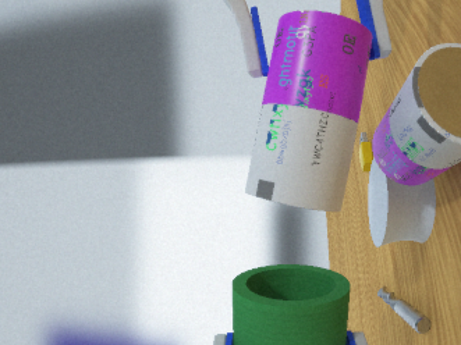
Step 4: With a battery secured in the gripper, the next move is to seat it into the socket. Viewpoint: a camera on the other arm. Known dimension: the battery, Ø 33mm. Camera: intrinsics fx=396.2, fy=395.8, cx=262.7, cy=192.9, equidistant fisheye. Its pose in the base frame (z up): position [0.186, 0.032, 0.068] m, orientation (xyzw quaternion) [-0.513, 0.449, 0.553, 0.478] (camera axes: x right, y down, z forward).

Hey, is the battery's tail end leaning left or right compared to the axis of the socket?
right

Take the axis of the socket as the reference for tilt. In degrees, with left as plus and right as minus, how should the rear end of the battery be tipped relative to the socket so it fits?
+11°

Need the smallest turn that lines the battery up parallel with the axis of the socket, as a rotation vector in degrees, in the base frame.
[0, -11, -4]

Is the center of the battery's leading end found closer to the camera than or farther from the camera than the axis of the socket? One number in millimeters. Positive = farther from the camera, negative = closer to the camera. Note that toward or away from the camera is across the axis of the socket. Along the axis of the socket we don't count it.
-8

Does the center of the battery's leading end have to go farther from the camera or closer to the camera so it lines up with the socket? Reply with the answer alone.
farther

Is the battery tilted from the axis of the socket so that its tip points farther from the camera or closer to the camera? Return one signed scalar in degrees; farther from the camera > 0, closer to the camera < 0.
-4

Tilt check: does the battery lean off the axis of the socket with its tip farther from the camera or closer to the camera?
closer

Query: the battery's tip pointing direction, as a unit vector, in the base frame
[-0.98, -0.07, 0.20]

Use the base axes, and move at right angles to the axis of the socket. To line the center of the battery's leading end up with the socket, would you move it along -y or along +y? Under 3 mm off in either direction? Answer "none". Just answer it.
+y

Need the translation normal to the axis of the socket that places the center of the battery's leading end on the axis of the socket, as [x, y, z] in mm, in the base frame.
[0.0, 8.4, 0.1]
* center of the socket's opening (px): (291, 282)
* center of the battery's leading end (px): (292, 201)
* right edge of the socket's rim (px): (335, 283)
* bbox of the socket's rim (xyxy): [246, 268, 335, 300]
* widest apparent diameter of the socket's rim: 90 px
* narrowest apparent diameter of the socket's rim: 32 px
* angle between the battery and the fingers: 22°
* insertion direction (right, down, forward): [0.00, 0.99, 0.14]
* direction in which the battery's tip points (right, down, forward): [-0.19, 0.98, 0.08]
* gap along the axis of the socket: 32 mm
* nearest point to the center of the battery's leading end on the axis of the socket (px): (292, 197)
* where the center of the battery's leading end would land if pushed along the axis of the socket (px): (291, 291)
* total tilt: 11°
